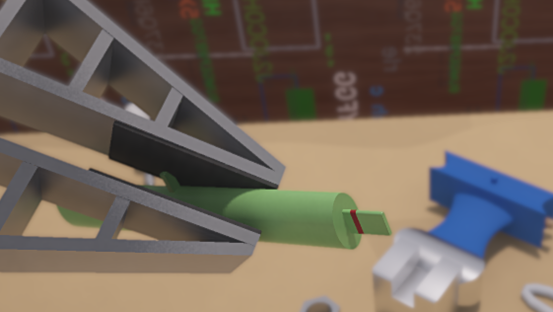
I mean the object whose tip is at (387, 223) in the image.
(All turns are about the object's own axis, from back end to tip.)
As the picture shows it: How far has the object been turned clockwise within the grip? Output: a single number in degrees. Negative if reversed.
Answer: +24
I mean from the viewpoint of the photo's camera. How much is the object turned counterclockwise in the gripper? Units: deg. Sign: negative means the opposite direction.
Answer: -24
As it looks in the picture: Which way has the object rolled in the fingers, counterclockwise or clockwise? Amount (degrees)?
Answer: 24° clockwise
